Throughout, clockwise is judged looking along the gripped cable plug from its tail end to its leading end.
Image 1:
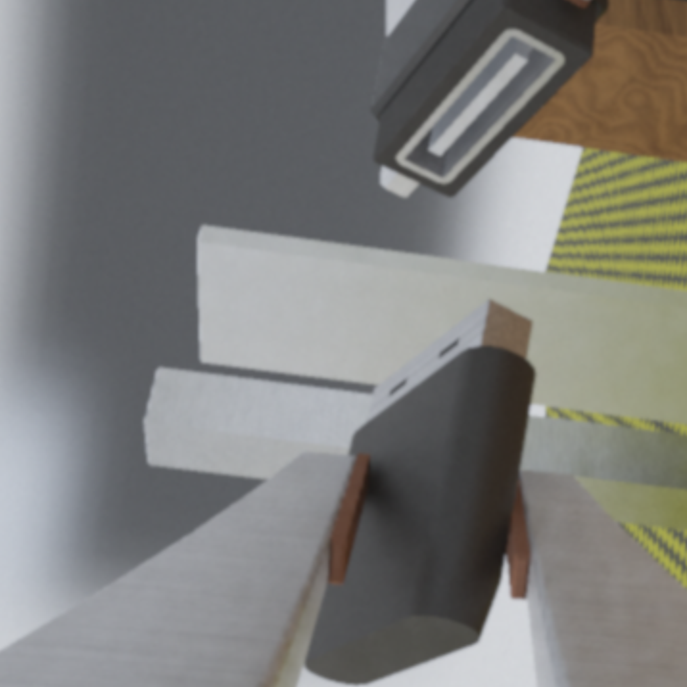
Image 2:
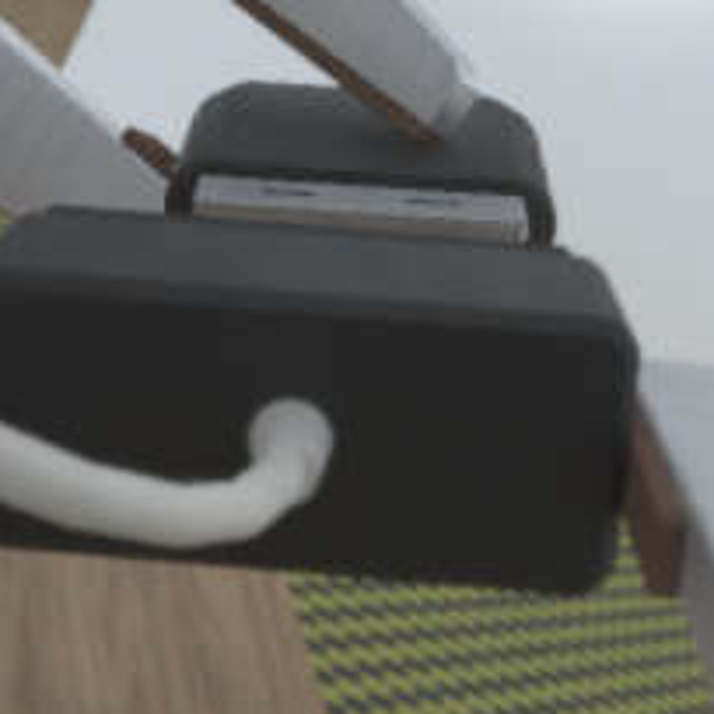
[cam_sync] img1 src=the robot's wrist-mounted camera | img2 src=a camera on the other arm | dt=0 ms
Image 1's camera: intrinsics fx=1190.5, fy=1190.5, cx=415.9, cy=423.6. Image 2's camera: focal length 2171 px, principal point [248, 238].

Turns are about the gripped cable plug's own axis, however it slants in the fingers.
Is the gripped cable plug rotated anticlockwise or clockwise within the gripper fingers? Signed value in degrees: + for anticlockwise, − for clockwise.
-29

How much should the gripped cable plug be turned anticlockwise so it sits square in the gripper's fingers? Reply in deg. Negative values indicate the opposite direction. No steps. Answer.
+29
